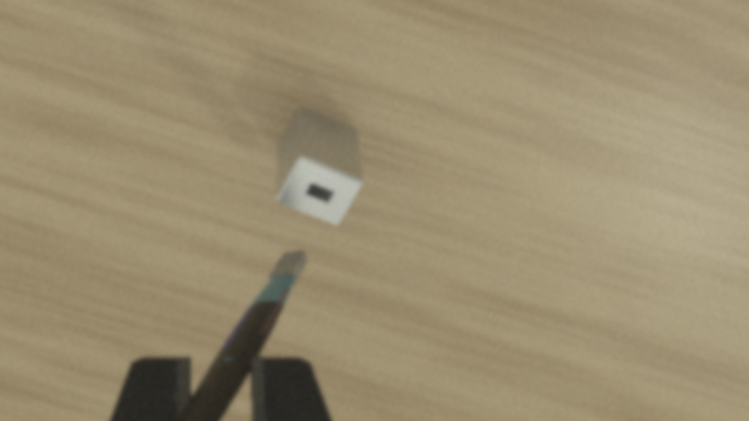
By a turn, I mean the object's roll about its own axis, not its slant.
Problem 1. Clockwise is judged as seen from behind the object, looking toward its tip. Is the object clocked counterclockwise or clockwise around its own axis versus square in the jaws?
Counterclockwise

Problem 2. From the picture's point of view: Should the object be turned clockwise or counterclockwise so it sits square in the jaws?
Clockwise
